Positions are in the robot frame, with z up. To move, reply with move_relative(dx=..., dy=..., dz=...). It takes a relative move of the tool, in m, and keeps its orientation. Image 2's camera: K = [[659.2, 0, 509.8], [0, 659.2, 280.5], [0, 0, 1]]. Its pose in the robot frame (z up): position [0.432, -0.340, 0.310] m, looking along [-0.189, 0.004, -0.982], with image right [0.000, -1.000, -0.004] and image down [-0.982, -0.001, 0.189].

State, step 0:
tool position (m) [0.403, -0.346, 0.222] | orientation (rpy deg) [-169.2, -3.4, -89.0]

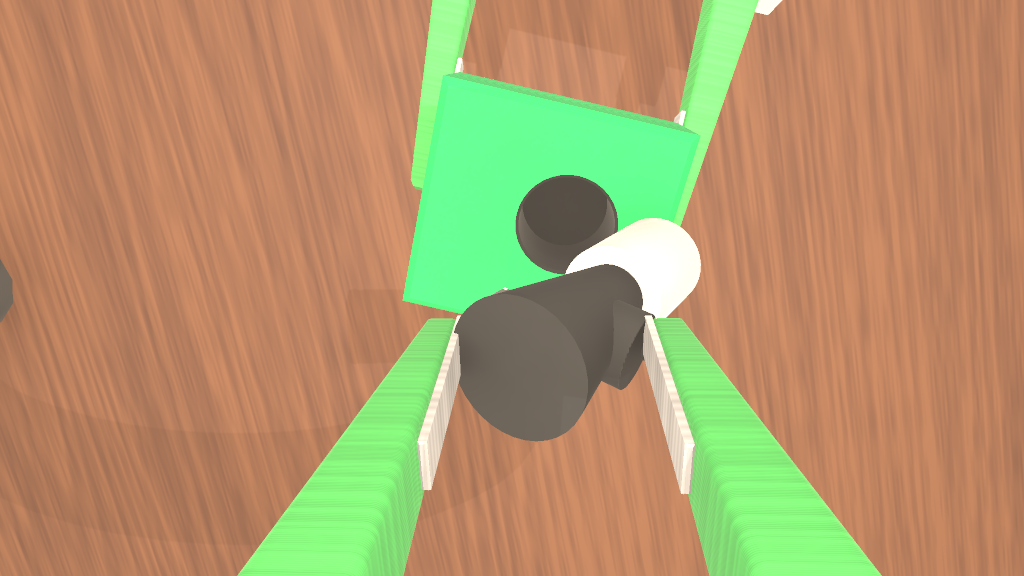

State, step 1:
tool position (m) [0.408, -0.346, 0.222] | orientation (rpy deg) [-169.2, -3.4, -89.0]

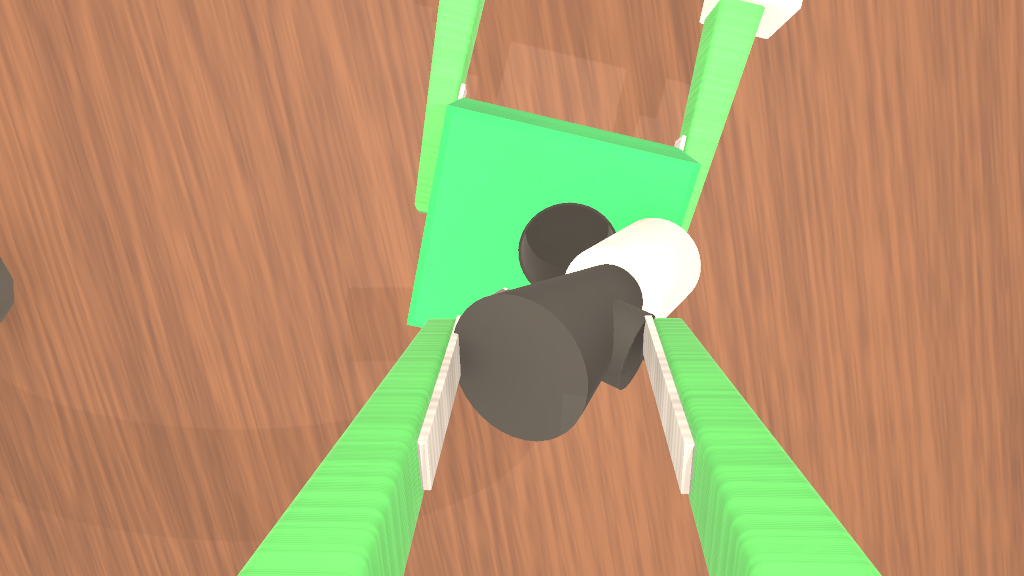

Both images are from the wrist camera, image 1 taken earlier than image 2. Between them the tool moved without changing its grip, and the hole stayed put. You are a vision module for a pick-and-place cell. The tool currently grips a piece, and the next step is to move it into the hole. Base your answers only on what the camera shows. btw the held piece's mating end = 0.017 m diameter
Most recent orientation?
[-169.2, -3.4, -89.0]
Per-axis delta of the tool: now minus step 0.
[0.005, 0.000, 0.000]
